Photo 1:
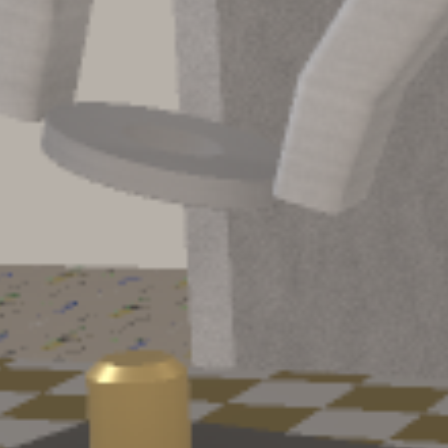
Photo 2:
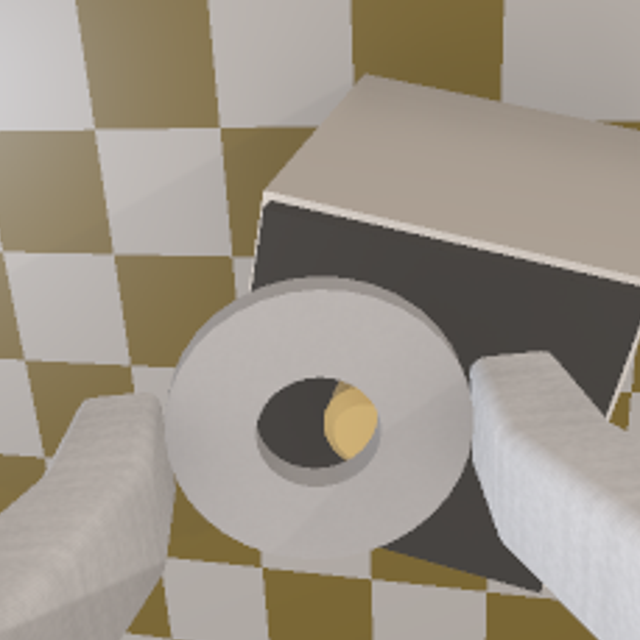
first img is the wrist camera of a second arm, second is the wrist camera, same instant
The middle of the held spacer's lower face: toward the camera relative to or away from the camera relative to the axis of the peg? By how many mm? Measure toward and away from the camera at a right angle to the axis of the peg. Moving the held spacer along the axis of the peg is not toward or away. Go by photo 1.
15.2 mm away

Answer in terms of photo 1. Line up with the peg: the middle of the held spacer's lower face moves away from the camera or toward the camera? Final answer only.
Toward

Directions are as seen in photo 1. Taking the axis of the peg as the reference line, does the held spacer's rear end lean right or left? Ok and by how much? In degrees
15° right

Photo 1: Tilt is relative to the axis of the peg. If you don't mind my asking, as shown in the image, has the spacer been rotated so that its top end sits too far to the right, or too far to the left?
Its top end sits 15° too far to the right.

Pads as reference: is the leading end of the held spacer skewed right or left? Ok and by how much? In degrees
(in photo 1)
Can't tell exactly from this view: probably between 12° left and 21° right. I'd look again from closer, or from another side.

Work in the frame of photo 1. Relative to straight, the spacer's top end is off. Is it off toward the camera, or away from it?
toward

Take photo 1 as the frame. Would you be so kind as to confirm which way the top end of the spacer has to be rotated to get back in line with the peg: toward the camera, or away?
Away
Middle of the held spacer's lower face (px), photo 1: [166, 169]
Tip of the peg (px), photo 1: [136, 358]
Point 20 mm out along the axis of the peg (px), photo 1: [127, 216]
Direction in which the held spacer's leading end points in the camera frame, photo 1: [-0.20, 0.93, 0.30]
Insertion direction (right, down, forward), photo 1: [0.05, 0.98, 0.20]
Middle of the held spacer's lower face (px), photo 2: [316, 416]
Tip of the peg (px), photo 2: [367, 434]
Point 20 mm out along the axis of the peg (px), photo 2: [339, 509]
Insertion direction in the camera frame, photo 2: [0.29, -0.49, 0.82]
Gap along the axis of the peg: 24.0 mm
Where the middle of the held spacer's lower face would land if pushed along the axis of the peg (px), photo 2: [355, 335]
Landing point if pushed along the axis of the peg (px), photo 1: [175, 333]
